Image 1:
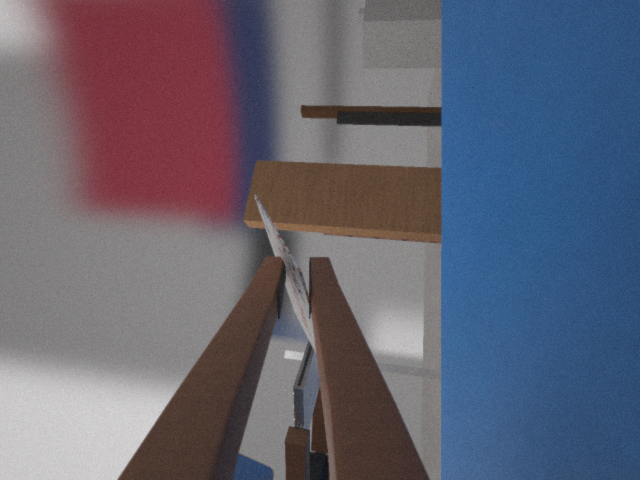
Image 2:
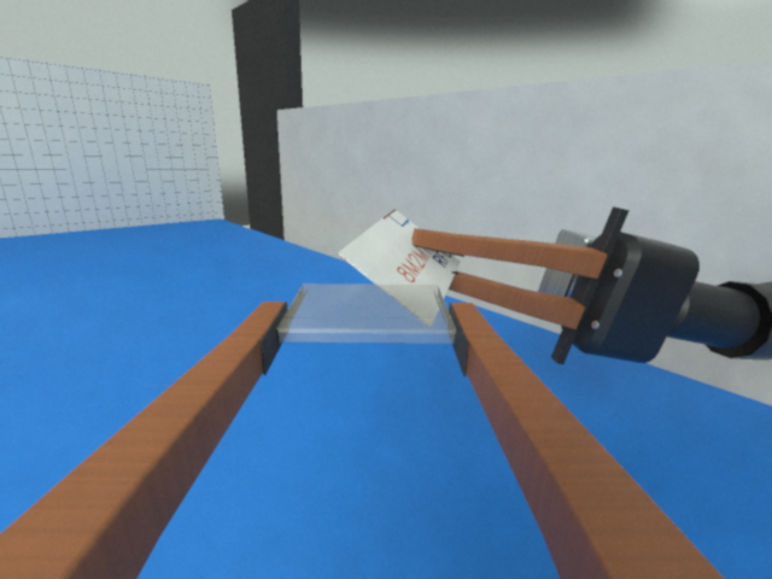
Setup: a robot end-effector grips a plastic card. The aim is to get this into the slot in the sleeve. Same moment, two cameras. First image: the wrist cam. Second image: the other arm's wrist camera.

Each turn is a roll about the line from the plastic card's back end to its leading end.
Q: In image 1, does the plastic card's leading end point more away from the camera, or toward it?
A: away
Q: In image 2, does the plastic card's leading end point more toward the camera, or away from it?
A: toward
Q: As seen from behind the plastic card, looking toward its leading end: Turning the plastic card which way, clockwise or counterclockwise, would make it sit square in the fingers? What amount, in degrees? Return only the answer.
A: clockwise, 24°
